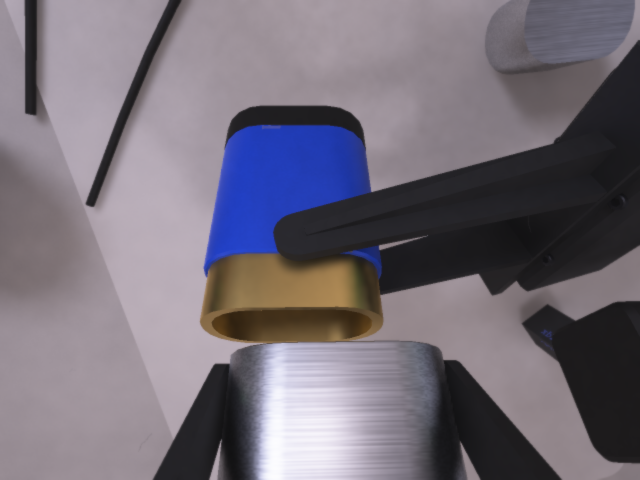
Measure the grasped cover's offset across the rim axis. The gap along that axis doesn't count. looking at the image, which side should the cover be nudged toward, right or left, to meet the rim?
left
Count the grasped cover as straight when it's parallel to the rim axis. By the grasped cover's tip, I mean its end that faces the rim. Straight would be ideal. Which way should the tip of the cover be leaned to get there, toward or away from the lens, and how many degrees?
Away from the lens, 1.6°
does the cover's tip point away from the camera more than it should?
no
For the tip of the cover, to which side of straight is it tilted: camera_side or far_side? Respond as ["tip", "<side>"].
["tip", "camera_side"]
